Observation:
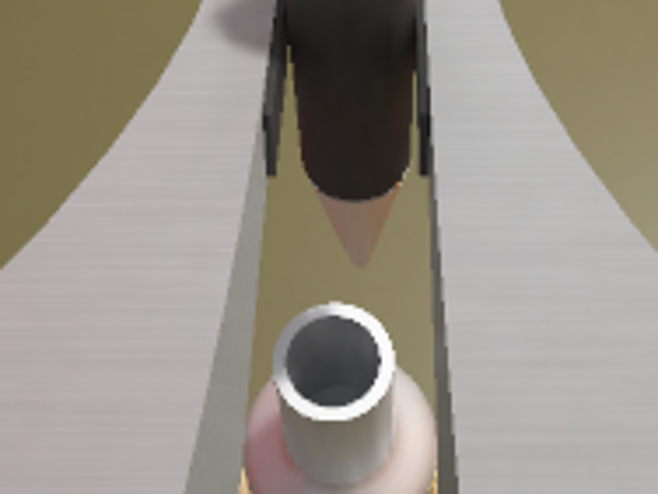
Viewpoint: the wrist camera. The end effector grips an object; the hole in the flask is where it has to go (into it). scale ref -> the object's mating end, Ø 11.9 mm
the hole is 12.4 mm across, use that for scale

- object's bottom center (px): (359, 259)
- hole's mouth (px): (333, 360)
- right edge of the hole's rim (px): (380, 357)
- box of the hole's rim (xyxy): [286, 315, 380, 407]
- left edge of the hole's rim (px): (285, 363)
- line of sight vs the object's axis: 25 deg
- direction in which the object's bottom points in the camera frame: [0.00, 0.58, 0.82]
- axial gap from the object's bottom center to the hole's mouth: 10.6 mm
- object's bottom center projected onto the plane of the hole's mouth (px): (360, 292)
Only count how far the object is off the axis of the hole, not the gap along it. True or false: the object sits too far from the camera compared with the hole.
True
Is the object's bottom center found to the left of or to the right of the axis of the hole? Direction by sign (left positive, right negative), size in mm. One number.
-4.1
